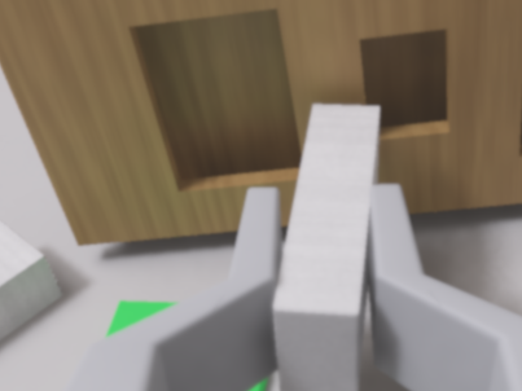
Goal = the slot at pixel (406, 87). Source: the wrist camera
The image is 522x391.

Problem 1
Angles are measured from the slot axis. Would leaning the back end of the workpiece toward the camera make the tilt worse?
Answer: Yes

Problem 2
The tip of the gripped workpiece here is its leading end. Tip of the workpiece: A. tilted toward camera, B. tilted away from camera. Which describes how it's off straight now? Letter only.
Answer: B

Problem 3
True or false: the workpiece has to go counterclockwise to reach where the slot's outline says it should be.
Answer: True.

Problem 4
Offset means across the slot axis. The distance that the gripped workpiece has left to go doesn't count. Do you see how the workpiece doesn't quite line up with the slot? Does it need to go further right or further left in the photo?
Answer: It needs to go further right.

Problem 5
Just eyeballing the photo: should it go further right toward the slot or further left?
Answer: It should go further right.

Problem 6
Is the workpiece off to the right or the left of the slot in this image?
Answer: The left

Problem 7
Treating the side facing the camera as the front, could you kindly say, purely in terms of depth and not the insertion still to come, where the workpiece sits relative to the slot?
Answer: Behind it

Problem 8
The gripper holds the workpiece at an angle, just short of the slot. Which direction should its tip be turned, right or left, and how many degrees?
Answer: Left, 6 degrees

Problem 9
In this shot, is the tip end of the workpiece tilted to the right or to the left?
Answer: It's tilted to the right.
